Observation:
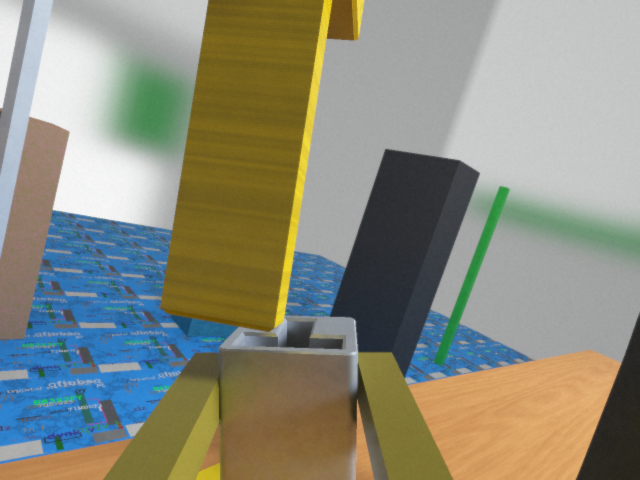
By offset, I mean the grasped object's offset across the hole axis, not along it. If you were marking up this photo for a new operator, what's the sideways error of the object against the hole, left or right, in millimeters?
Left, 14.4 mm
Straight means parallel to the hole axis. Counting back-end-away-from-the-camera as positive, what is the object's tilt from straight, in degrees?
4 degrees
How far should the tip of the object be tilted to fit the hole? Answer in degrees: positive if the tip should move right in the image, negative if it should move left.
+9°
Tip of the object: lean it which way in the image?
Right
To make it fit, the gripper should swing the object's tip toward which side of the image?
Right
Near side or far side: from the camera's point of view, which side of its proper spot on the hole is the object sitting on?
Near side
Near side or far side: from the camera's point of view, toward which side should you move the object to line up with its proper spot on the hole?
Far side
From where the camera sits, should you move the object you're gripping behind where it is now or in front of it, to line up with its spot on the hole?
Behind
